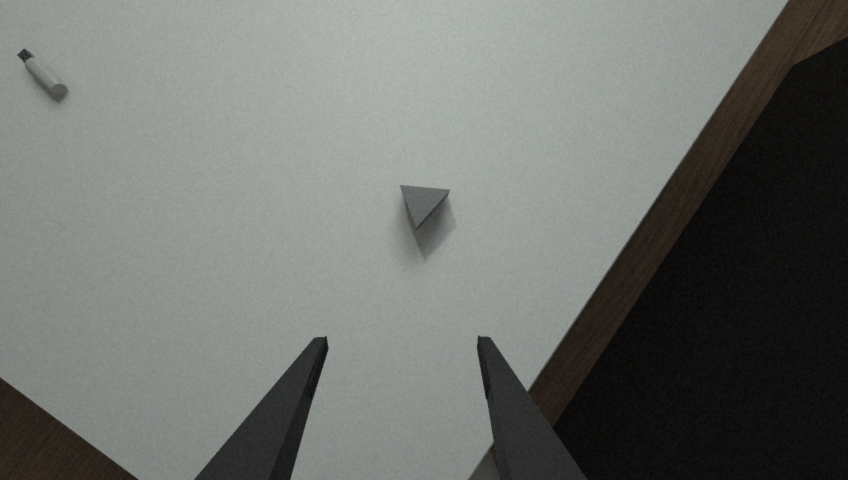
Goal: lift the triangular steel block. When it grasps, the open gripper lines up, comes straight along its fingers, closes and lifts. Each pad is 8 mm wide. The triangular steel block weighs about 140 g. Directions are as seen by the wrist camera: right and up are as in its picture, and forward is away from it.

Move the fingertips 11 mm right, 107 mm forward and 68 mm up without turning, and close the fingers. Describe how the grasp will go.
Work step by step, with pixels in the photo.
Open fingertips: [378, 211] and [471, 211]
Their height above the table: 31 mm
Way in: clear.
The fingers overlap it by 1 mm from their tips.
They meet a corner or a slope.
That's too steep for friction to hold.
Answer: It slips out as the fingers close.
